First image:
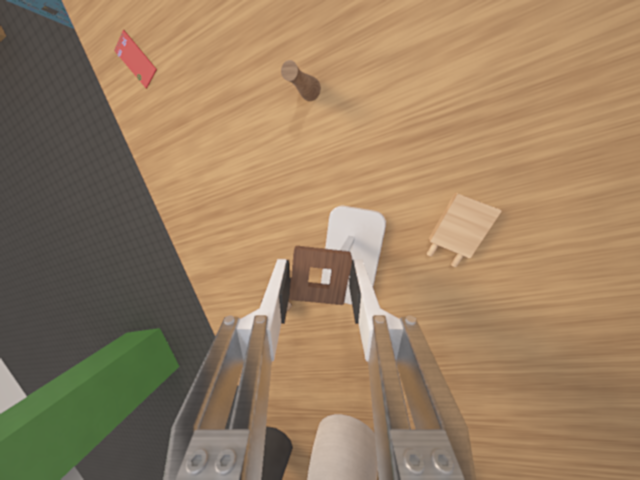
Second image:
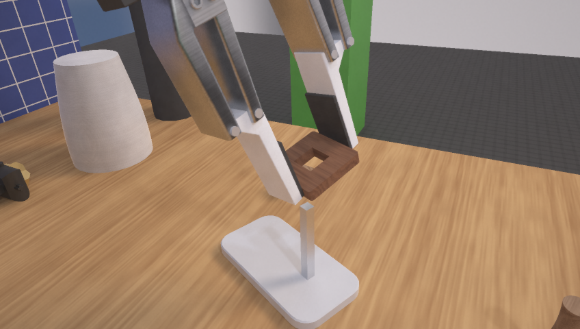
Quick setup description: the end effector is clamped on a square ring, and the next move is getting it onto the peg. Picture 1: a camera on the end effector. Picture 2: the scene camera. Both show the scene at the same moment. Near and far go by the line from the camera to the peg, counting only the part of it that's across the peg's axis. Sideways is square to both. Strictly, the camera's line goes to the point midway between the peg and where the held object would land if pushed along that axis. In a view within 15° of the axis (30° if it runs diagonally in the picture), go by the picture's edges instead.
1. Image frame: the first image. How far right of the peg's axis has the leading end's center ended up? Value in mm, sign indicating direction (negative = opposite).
-7.5
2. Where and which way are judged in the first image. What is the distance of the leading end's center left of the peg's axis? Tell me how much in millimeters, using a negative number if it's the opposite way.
7.5
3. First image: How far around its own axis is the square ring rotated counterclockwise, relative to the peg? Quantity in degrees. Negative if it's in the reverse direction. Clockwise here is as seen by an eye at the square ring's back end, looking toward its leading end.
-0.4
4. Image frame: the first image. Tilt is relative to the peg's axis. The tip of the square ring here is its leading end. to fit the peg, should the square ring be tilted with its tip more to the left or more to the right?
right
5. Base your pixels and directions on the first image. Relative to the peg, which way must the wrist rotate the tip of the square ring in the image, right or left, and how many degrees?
Right, 15.0 degrees
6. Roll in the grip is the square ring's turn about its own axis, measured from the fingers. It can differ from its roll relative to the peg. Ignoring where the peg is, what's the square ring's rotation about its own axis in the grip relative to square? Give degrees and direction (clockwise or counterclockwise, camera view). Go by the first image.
6.6° clockwise
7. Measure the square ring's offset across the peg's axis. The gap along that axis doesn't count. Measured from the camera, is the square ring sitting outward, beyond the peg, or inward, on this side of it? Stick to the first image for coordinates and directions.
Outward
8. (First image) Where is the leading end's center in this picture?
x=319, y=273
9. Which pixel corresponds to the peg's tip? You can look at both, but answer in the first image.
x=339, y=260
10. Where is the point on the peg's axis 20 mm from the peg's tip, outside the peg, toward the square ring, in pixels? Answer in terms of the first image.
x=334, y=270
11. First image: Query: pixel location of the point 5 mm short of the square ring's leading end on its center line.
x=319, y=276
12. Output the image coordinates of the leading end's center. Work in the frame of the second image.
x=314, y=167
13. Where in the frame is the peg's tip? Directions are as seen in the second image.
x=307, y=206
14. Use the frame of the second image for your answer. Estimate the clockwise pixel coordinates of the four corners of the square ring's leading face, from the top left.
x=269, y=174, x=315, y=139, x=361, y=161, x=312, y=202
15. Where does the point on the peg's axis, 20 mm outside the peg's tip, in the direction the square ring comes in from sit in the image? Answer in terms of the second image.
x=306, y=178
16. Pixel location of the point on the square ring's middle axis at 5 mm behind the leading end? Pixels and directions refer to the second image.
x=312, y=161
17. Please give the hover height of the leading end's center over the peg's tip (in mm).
21.5 mm
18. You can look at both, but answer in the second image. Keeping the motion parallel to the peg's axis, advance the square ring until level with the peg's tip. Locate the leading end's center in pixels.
x=314, y=197
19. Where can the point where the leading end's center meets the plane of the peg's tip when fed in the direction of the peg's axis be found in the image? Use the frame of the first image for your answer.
x=327, y=262
